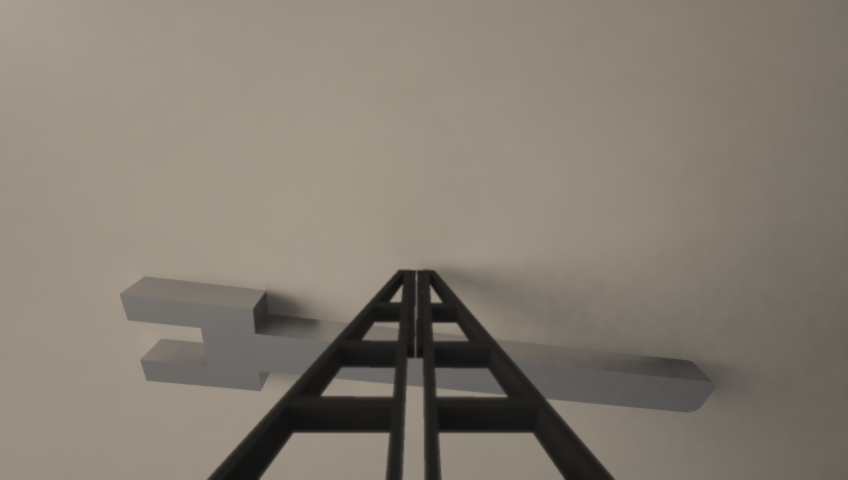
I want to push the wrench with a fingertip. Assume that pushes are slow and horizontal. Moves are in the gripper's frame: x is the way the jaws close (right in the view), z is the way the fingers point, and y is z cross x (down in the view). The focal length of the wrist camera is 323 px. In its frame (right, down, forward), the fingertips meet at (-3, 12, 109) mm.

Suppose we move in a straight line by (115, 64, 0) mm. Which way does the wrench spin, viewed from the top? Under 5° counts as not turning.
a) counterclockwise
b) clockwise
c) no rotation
b

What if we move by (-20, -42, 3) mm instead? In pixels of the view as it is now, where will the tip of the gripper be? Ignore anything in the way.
(347, 143)

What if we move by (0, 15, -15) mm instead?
(415, 340)
